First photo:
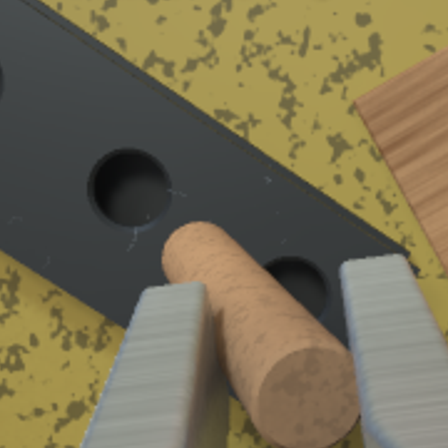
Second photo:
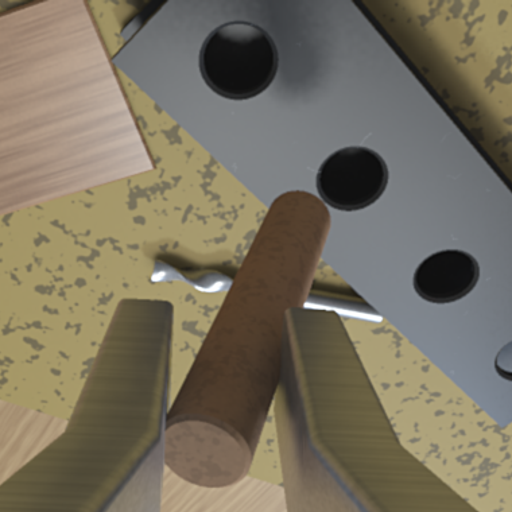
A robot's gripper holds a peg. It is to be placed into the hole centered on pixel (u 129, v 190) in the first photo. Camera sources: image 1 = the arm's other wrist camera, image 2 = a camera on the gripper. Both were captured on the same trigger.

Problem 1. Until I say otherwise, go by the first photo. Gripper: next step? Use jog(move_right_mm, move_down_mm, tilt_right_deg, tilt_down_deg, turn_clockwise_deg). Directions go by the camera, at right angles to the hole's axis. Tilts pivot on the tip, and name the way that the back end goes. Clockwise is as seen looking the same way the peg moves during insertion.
jog(-15.3, -5.7, -15, -1, 0)
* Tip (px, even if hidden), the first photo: [198, 258]
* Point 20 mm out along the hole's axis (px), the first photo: [108, 208]
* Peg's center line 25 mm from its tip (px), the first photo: [232, 300]
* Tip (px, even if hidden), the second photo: [299, 218]
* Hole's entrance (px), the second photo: [352, 179]
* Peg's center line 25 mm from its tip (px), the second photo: [269, 292]
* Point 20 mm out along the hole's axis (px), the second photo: [365, 229]
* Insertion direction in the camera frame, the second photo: [-0.01, -0.62, 0.78]
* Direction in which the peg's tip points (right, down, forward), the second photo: [0.25, -0.55, 0.80]
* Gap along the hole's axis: 30.9 mm
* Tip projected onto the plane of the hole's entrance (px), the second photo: [288, 140]
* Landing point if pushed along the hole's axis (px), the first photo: [216, 222]
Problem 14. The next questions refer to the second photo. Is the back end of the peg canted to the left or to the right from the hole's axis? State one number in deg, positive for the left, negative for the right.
13.3
